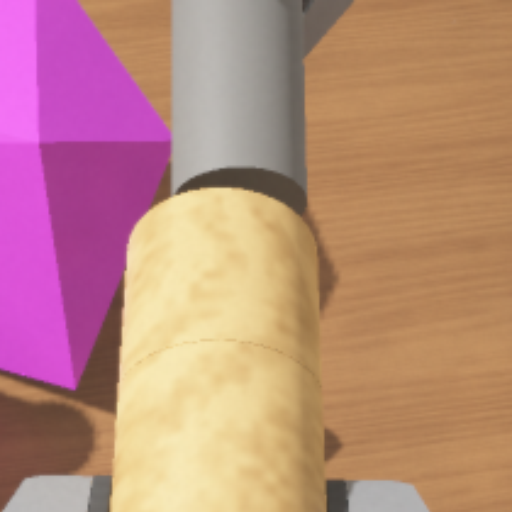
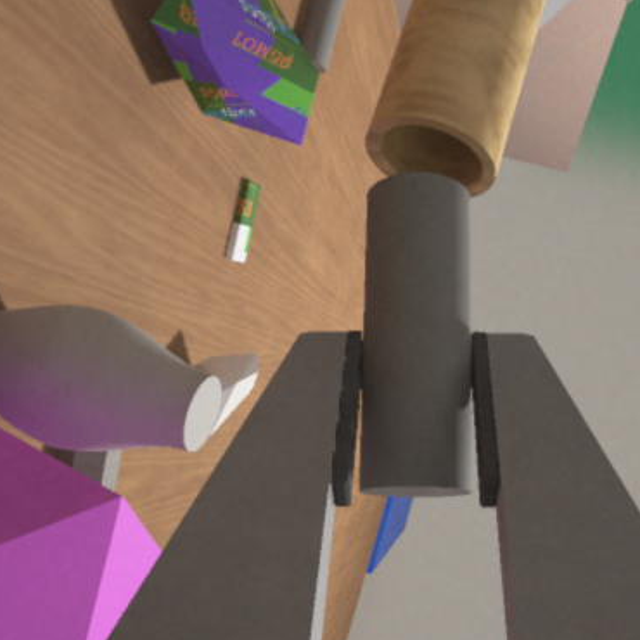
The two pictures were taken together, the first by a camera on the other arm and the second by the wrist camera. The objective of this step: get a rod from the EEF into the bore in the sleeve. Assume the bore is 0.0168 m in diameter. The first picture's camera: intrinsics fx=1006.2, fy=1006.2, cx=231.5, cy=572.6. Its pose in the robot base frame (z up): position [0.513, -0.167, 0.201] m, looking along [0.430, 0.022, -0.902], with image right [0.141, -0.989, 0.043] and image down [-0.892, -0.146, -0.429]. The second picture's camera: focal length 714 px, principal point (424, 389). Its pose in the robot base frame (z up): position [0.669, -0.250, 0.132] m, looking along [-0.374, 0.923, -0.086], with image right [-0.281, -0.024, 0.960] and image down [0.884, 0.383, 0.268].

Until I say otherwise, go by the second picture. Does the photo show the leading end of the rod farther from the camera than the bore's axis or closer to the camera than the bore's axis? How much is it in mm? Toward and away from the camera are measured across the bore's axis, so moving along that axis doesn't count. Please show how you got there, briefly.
The second picture: tip at (418, 199), bore at (429, 161)
The first picture: tip at (239, 204), bore at (222, 260)
Let g be the gap along the axis, d the offset away from the second picture's camera, and s the offset to the right in the second picture
s ≈ 0.0 mm
In the second picture it looks 5.9 mm out along the axis: 0.85 g + 0.52 d = 5.9
In the first picture it looks 1.9 mm across the axis (right is positive): -0.99 d - 0.15 s = 1.9
Solving: g = 8.1 mm, d = -1.9 mm
Answer: closer, 1.9 mm
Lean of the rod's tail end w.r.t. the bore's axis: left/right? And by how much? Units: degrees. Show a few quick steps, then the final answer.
Tip at (418, 199)
30 mm back along its center line: (416, 388)
If it were straight, that would be at (362, 379)
The difference has a component of 54.1 px right
At about 6.94 px/mm, that's 54.1 / 6.94 = 7.8 mm
Its tail end leans asin(7.8 / 30) = 15° that way, so its tip points left
Answer: right, 15°
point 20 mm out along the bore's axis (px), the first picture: (224, 132)
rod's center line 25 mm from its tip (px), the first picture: (237, 13)
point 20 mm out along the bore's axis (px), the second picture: (395, 272)
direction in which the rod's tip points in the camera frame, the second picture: [0.01, -0.97, 0.23]
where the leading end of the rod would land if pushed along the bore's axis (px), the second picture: (432, 154)
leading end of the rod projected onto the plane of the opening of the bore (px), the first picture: (239, 258)
